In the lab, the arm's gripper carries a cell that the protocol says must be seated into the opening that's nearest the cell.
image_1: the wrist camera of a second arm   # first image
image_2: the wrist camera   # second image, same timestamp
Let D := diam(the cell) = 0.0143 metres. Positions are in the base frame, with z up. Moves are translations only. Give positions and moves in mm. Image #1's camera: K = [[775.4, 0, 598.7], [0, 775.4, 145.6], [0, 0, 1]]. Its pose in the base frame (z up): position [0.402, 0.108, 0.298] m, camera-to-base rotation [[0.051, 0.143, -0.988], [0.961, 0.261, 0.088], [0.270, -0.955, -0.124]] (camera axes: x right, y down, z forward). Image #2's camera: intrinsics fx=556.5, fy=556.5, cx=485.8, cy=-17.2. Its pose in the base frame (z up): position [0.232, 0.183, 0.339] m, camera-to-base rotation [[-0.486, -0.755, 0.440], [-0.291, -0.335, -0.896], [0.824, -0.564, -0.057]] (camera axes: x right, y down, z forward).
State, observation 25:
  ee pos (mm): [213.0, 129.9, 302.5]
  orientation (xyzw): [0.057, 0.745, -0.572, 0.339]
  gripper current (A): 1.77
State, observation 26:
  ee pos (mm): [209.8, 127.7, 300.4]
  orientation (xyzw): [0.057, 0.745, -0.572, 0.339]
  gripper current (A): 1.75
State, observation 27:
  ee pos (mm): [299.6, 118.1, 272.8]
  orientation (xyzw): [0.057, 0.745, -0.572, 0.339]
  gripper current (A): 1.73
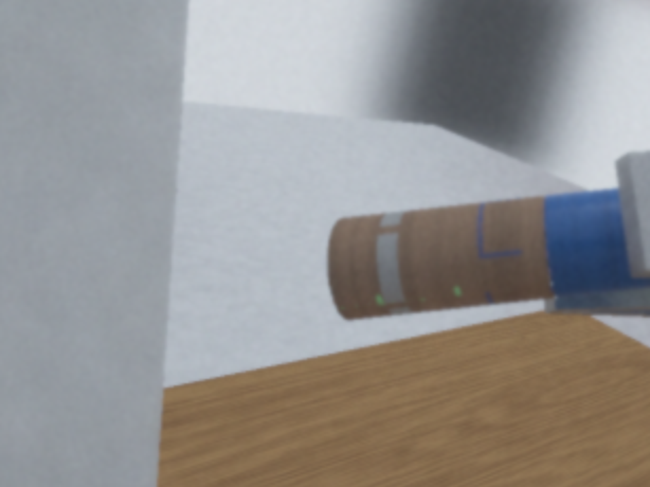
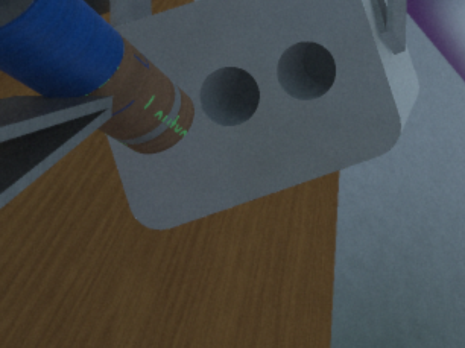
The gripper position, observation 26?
[209.8, 127.7, 300.4]
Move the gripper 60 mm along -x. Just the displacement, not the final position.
[-60.0, 0.0, 0.0]
